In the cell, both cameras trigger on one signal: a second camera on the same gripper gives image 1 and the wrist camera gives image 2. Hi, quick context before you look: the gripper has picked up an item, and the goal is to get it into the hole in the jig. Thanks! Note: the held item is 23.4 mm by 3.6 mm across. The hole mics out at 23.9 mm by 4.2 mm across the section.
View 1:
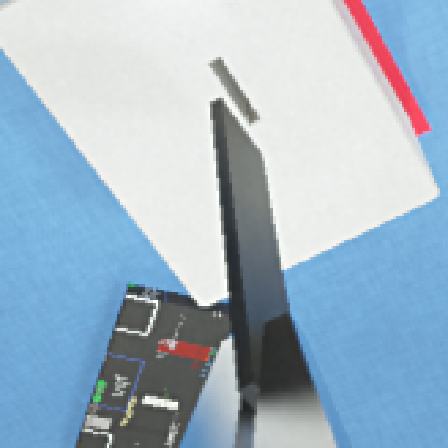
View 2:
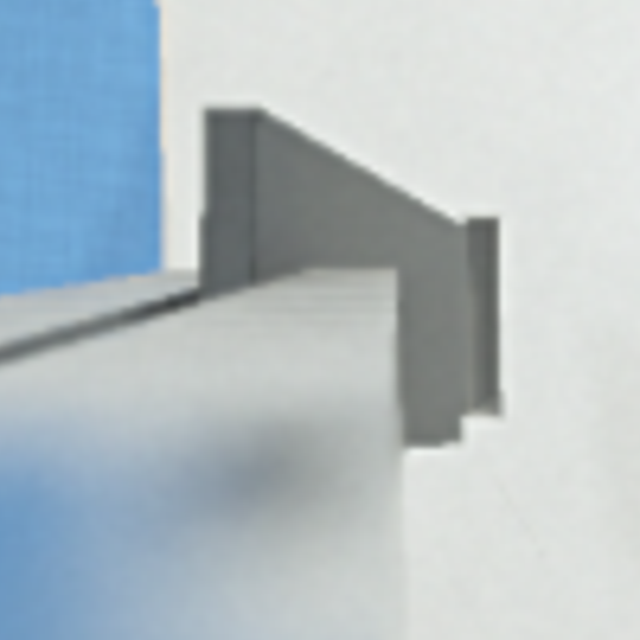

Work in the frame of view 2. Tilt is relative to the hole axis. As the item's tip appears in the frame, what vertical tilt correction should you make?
Tip tilted up
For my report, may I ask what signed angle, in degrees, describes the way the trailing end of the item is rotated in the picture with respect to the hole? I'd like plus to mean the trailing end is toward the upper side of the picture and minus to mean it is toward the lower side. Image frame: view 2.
+7.8°
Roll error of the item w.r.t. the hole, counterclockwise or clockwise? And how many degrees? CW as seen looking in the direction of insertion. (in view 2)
0.0°
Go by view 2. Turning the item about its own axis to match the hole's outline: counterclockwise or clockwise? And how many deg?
0.0°
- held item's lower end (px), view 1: (237, 128)
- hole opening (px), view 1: (234, 92)
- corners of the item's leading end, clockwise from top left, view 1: (209, 101), (221, 95), (263, 153), (251, 159)
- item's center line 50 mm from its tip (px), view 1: (256, 270)
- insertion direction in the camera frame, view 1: [-0.06, -0.41, 0.91]
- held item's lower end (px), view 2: (449, 335)
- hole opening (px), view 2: (481, 318)
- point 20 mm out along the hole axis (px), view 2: (450, 334)
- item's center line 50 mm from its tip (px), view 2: (347, 311)
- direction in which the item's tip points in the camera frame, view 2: [-0.01, 0.07, 1.00]
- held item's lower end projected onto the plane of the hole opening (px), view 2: (481, 319)
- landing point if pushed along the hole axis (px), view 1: (235, 92)
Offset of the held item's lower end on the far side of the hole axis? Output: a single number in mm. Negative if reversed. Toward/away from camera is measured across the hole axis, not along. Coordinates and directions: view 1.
-0.1
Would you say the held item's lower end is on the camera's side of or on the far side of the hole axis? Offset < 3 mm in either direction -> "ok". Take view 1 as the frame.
ok
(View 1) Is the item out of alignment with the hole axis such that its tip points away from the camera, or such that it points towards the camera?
towards
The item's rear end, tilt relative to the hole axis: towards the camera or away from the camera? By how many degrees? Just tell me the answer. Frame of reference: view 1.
away, 7.3°
